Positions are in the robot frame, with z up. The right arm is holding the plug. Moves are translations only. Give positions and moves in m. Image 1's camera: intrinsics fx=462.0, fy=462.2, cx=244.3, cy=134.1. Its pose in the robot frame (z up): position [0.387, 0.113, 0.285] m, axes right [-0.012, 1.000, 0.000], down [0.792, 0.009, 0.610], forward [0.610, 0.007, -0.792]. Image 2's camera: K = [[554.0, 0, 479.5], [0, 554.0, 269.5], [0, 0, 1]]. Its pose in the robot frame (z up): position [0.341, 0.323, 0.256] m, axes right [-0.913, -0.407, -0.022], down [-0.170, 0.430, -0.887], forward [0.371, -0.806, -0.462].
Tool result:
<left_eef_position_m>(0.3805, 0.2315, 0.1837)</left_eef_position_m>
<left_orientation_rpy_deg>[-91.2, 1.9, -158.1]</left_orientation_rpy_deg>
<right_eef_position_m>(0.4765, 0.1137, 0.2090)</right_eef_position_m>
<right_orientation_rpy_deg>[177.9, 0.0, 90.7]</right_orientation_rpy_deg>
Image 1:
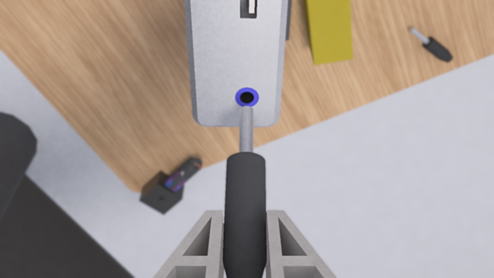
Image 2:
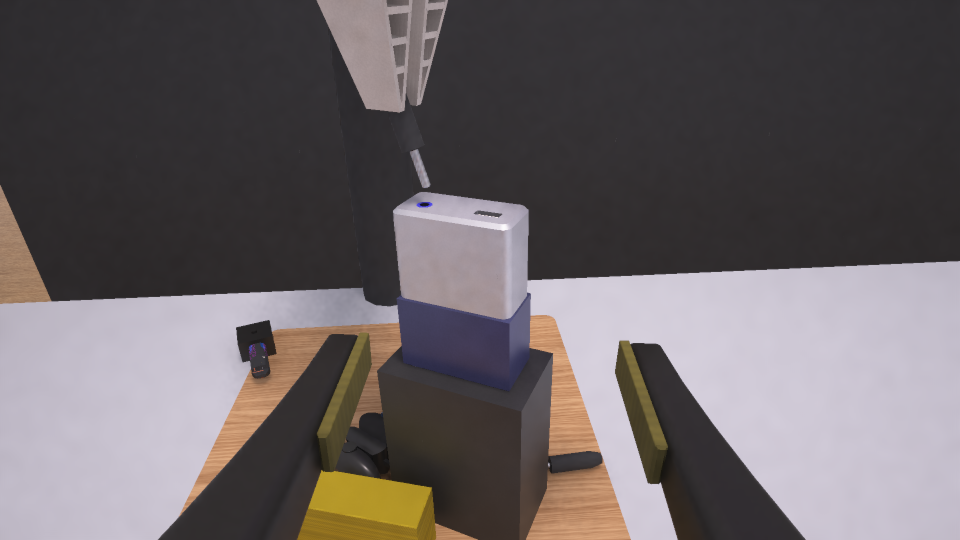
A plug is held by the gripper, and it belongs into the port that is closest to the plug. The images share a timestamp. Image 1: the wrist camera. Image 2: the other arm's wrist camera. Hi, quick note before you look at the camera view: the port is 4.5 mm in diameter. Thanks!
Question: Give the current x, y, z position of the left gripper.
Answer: (0.3805, 0.2315, 0.1837)

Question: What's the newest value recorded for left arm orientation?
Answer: [-91.2, 1.9, -158.1]

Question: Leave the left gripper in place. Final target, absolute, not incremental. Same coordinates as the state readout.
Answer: (0.3805, 0.2315, 0.1837)

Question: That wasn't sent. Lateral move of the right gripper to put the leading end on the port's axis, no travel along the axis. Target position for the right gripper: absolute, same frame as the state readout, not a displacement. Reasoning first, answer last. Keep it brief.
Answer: Now at (0.4765, 0.1137, 0.2090)
Move by (0.0019, 0.0001, 0.0000)
x: 0.4765 + 0.0019 = 0.4784
y: 0.1137 + 0.0001 = 0.1138
z: 0.2090 + 0.0000 = 0.2090
Answer: (0.4784, 0.1138, 0.2090)
